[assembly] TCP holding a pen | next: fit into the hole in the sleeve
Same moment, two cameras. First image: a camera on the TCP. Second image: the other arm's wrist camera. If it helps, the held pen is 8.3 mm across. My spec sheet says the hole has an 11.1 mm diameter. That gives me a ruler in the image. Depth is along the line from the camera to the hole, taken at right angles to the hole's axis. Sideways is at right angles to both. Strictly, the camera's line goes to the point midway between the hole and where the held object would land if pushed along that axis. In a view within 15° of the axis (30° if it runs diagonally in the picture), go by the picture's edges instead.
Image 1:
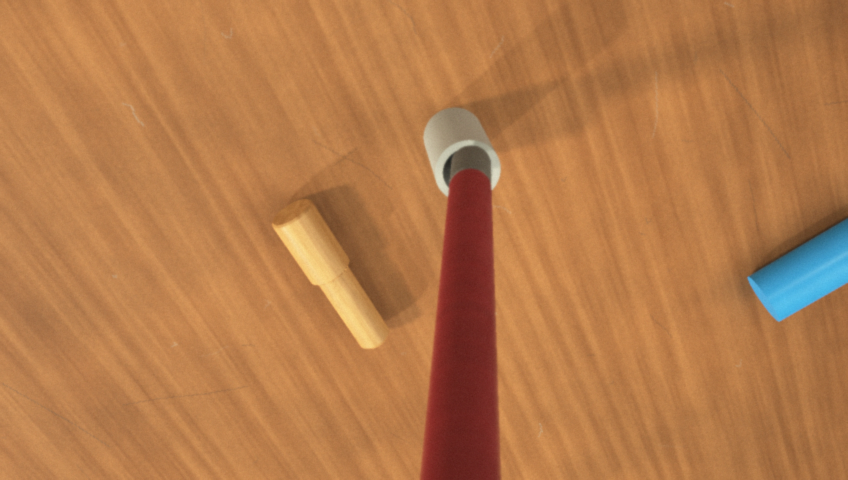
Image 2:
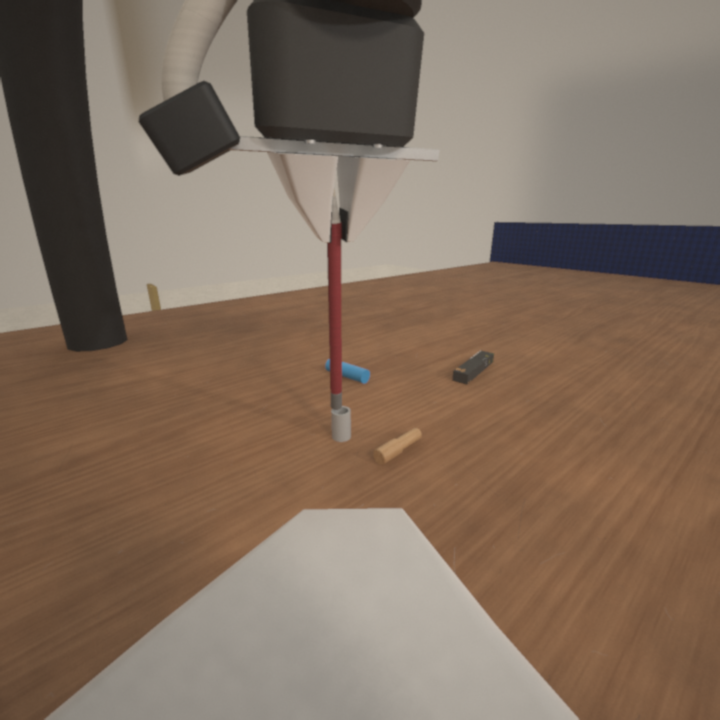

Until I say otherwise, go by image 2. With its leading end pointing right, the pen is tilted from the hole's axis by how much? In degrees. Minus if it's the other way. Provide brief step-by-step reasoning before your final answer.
Leading end at (336, 407)
50 mm back along its center line: (335, 348)
If it were straight, that would be at (334, 343)
The difference has a component of 0.7 px right
At about 1.48 px/mm, that's 0.7 / 1.48 = 0.5 mm
Its back end leans asin(0.5 / 50) = 1° that way, so its leading end points left
Answer: -1
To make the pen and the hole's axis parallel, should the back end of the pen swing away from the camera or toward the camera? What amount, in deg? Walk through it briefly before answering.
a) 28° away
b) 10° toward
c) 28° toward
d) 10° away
Leading end at (336, 407)
50 mm back along its center line: (335, 348)
If it were straight, that would be at (334, 343)
The difference has a component of 4.3 px toward the camera
At about 0.49 px/mm, that's 4.3 / 0.49 = 8.8 mm
Its back end leans asin(8.8 / 50) = 10° that way, so its leading end points away from the camera
Answer: d
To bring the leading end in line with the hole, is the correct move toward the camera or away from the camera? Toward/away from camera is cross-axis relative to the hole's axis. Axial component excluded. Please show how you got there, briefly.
Image 2: leading end at (336, 407), hole at (340, 410)
Image 1: leading end at (471, 162), hole at (467, 171)
Let g be the gap along the axis, d the offset away from image 2's camera, and s the offset to the right in image 2
s ≈ -3.4 mm
In image 2 it looks 2.6 mm out along the axis: 0.87 g + 0.49 d = 2.6
In image 1 it looks 1.4 mm across the axis (right is positive): 0.81 d - 0.59 s = 1.4
Solving: g = 3.4 mm, d = -0.7 mm
Answer: away
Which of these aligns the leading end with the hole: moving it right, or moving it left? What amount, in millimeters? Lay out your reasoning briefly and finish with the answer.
Leading end at (336, 407), hole at (340, 410)
Gap along the axis ≈ 3.4 mm
Pushed straight in, it lands at (336, 411)
Its miss has a component of 4.6 px left
Scale that way ≈ 1.35 px/mm
Offset = 4.6 / 1.35 = 3.4 mm
Answer: right, 3.4 mm
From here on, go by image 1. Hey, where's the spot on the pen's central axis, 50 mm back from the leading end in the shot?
(467, 272)
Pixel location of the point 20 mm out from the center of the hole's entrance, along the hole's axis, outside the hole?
(484, 210)
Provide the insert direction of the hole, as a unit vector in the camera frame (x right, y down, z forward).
[-0.11, -0.46, 0.88]
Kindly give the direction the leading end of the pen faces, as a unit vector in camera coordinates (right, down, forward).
[0.06, -0.43, 0.90]
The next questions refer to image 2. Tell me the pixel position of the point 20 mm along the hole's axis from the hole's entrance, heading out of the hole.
(340, 386)
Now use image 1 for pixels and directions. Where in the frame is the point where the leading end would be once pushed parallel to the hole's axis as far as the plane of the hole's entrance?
(468, 156)
